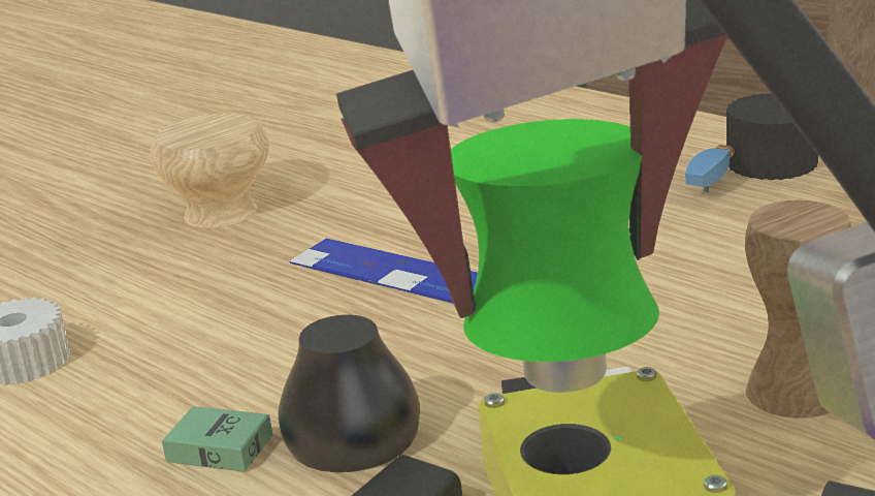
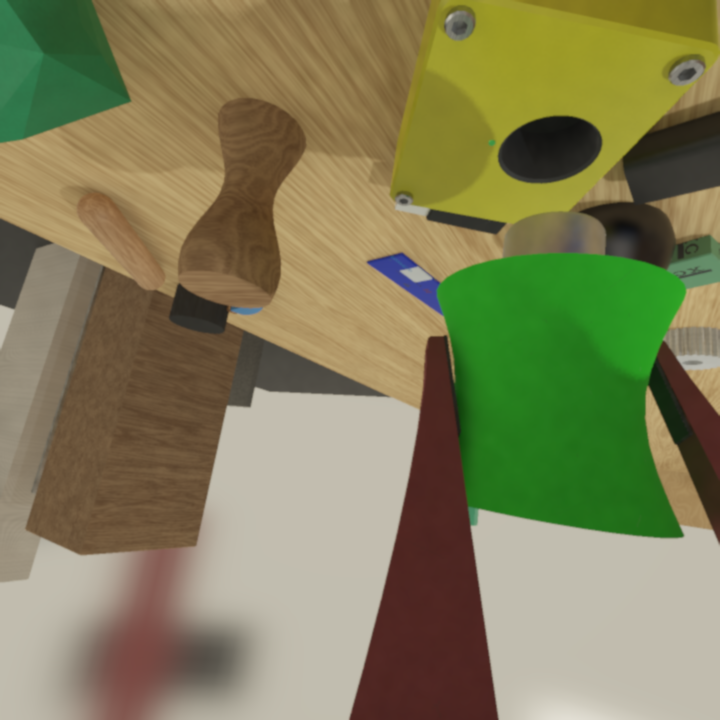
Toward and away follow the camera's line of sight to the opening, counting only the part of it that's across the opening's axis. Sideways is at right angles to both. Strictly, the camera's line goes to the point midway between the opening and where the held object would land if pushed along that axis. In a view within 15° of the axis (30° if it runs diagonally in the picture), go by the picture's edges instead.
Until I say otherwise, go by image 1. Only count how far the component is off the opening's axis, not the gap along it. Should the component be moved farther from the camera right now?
Yes
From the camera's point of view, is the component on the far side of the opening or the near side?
The near side
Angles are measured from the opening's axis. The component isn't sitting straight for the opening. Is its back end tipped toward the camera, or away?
Away
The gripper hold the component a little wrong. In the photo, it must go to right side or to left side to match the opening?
Left side
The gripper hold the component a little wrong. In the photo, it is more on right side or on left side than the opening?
Right side
